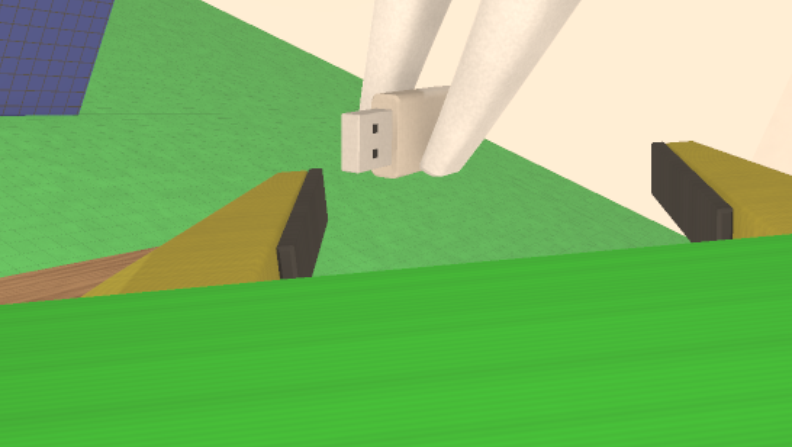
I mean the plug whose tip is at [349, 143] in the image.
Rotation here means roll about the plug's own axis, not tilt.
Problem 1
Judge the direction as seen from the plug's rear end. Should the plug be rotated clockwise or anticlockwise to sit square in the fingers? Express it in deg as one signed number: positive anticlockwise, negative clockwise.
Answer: 23

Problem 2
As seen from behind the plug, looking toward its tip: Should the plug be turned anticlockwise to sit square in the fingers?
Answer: yes

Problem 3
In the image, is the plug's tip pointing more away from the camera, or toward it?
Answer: toward

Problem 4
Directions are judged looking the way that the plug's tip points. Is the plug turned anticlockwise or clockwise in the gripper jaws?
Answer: clockwise
